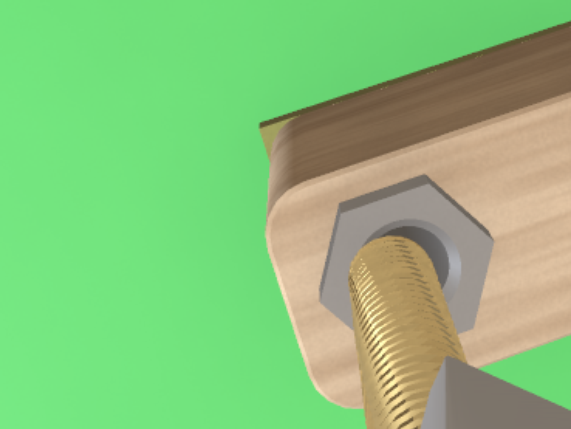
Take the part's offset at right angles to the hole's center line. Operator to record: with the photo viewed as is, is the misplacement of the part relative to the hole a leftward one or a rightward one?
Leftward
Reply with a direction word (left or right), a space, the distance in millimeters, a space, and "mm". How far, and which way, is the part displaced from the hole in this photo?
left 3.3 mm
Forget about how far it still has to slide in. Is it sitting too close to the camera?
Yes
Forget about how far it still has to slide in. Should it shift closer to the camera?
No
